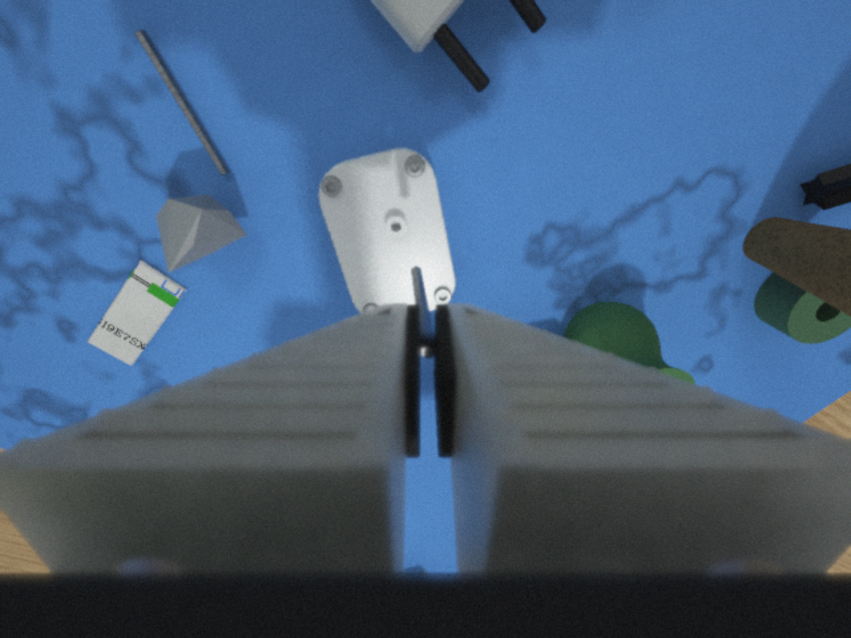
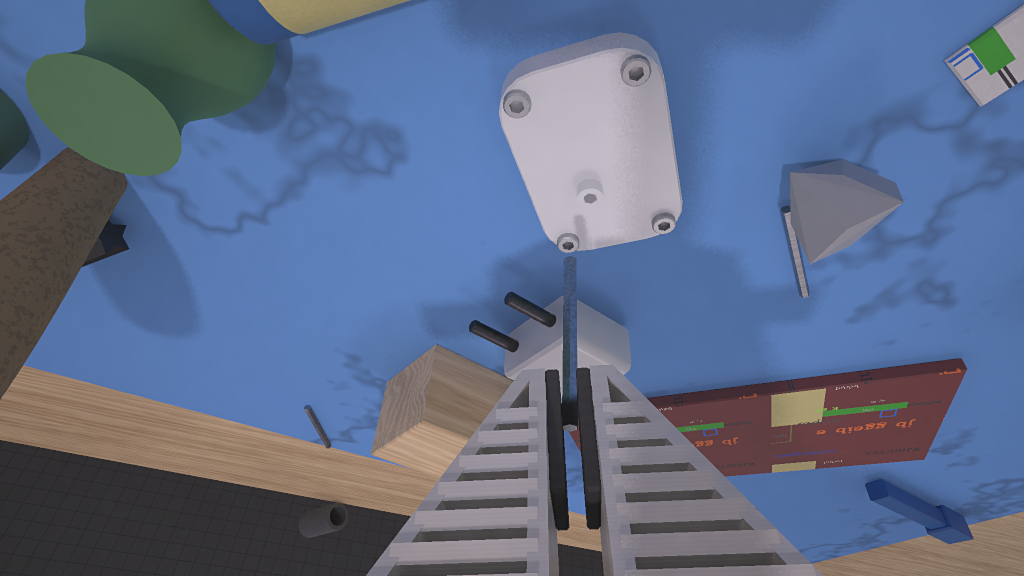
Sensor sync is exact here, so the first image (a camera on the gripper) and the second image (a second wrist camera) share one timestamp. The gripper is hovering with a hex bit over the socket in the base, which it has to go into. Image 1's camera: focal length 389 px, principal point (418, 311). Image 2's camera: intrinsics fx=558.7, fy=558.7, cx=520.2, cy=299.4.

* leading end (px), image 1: (416, 270)
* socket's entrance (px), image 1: (396, 227)
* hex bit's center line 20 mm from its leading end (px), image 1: (421, 304)
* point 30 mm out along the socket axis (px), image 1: (395, 259)
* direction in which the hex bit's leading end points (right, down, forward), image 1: [-0.06, -0.45, 0.89]
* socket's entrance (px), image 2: (590, 199)
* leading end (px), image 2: (570, 260)
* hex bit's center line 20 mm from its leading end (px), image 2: (570, 336)
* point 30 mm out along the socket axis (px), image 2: (595, 291)
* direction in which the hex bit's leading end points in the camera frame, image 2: [0.06, -0.77, 0.64]
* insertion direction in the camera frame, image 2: [0.04, -0.77, 0.64]
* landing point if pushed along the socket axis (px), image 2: (568, 184)
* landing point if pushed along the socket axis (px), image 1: (412, 241)
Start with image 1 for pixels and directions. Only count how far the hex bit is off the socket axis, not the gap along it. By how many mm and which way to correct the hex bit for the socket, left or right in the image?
4.9 mm left
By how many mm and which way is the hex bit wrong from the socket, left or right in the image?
4.9 mm right
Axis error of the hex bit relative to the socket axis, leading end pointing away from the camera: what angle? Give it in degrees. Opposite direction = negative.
0
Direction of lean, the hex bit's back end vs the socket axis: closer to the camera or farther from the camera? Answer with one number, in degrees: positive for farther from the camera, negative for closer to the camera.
0
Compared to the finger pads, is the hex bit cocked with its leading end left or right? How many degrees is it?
4° left
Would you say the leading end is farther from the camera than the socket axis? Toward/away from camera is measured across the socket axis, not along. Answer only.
yes
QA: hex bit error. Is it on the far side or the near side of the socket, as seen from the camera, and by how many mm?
Far side, 5.1 mm
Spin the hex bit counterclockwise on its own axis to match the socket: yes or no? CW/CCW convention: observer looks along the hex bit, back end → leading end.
yes
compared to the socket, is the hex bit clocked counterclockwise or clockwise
clockwise
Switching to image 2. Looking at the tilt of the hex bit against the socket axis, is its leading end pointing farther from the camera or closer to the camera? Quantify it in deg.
0°
